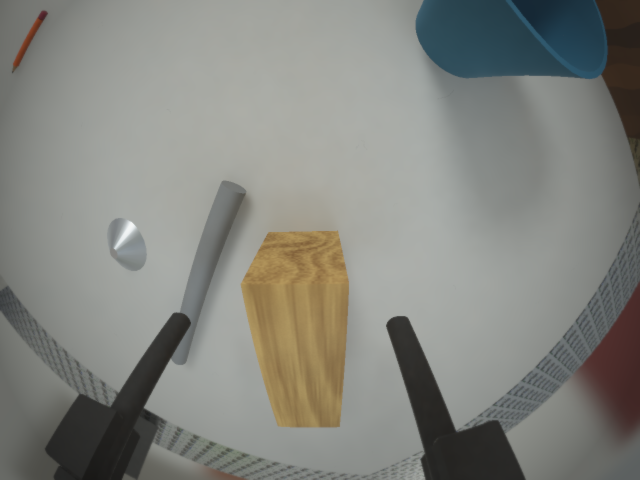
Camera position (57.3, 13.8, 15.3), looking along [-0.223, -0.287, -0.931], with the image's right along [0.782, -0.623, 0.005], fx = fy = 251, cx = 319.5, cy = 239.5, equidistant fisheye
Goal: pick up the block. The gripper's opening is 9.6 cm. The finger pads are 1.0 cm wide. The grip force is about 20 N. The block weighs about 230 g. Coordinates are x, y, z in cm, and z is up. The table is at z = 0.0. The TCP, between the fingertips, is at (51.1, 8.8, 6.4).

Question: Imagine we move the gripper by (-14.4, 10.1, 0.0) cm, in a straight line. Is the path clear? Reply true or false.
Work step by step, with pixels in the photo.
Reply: Path of the gripper's tip: (283, 325) to (65, 306)
Height above the table: 6.4 cm to 6.4 cm
After 1.9 cm, a finger hits the block at (346, 328).
Answer: false
